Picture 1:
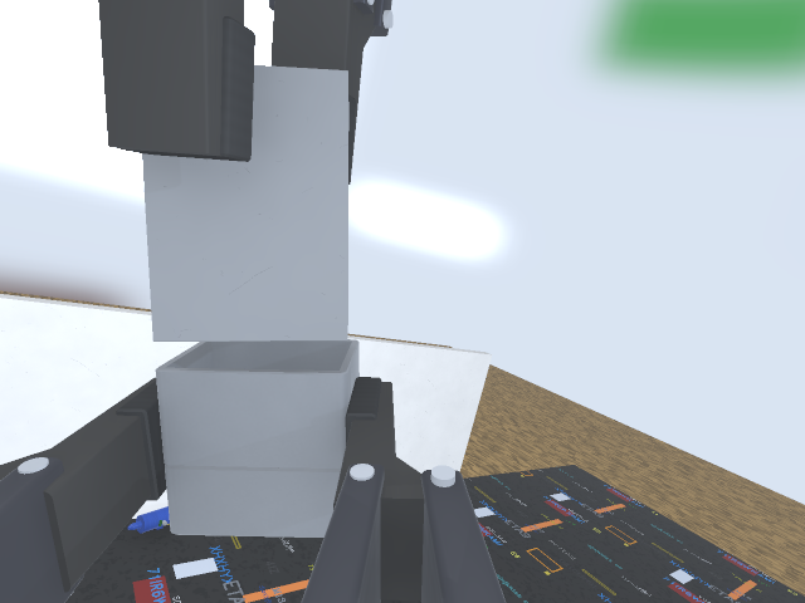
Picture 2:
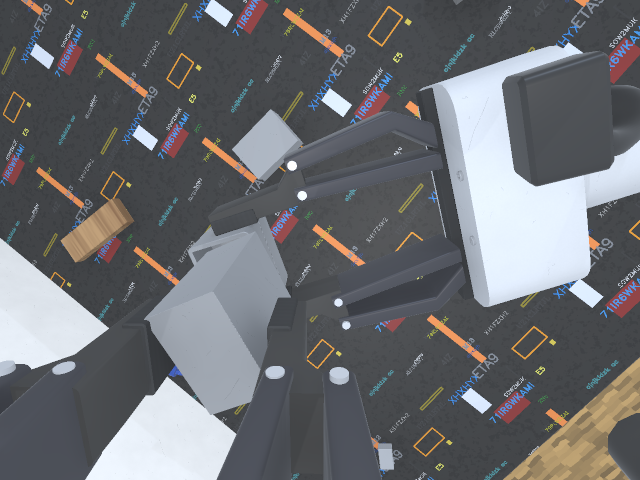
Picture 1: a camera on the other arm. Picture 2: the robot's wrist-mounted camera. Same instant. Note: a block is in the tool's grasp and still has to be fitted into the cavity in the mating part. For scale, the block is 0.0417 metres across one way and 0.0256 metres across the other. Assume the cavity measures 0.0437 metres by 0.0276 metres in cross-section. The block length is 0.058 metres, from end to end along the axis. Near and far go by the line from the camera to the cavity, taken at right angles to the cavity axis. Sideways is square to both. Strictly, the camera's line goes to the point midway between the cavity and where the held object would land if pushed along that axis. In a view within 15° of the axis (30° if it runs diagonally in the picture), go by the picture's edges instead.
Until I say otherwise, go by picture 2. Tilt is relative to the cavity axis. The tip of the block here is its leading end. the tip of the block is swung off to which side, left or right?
right

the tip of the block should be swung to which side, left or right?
left

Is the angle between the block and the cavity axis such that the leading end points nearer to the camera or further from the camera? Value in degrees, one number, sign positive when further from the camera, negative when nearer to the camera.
-2

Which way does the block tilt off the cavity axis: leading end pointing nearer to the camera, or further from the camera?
nearer

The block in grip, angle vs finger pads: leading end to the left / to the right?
right

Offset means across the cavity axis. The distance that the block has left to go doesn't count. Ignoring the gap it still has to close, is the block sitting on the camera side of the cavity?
Yes

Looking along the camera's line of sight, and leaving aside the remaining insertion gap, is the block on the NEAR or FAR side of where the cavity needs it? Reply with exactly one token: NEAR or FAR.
NEAR

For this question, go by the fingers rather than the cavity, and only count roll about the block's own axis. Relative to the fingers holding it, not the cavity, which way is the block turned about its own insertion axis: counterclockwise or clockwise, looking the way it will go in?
Counterclockwise

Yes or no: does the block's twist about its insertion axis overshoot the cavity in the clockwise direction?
No

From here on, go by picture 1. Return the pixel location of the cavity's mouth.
(268, 352)

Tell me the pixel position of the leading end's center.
(263, 330)

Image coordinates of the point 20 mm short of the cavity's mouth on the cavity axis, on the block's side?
(265, 282)

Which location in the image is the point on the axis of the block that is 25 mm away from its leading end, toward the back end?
(261, 228)

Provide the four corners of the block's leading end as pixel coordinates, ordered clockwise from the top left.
(153, 341), (193, 321), (348, 321), (347, 340)

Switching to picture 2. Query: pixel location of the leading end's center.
(252, 279)

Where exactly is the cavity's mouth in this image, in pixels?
(235, 283)

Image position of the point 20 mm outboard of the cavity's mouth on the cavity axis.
(225, 302)

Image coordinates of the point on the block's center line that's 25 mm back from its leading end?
(238, 306)

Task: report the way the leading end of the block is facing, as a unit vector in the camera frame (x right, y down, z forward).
[0.06, -0.35, 0.94]

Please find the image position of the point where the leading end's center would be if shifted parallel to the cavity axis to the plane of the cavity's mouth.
(256, 271)

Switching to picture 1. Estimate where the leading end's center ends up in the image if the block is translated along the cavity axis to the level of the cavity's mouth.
(265, 367)

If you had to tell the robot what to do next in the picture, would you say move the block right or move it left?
I'd say move it right.

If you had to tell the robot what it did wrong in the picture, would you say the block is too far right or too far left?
I'd say it's too far left.

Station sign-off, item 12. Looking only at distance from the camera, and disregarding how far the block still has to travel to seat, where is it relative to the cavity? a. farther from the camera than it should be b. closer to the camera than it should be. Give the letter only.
b

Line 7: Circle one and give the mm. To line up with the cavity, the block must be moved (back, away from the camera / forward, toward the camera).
Back, away from the camera, 12.8 mm
